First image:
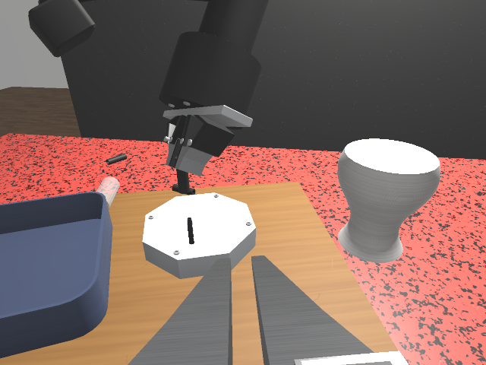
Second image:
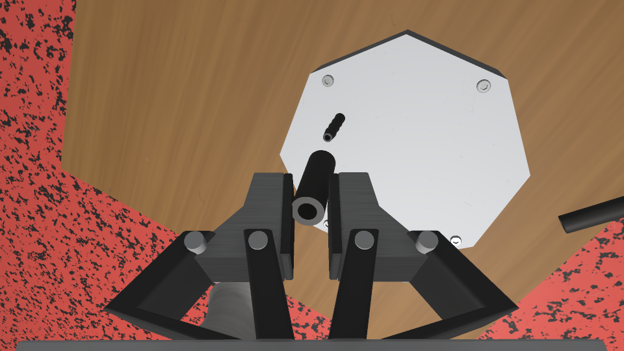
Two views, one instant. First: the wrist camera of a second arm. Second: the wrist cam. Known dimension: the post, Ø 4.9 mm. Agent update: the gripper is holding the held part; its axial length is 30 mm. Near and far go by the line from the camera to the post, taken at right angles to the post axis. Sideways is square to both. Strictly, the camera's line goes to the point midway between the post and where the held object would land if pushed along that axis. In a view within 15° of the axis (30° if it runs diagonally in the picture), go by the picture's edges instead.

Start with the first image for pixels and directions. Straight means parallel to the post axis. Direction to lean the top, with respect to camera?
Toward the camera.
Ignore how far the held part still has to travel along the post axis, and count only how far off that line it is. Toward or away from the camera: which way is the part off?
Away from the camera
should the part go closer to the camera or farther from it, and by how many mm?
closer to the camera, 3.3 mm
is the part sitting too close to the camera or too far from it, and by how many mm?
too far from the camera, 3.3 mm
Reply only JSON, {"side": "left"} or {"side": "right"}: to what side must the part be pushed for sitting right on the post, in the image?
{"side": "right"}
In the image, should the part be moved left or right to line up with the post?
Right
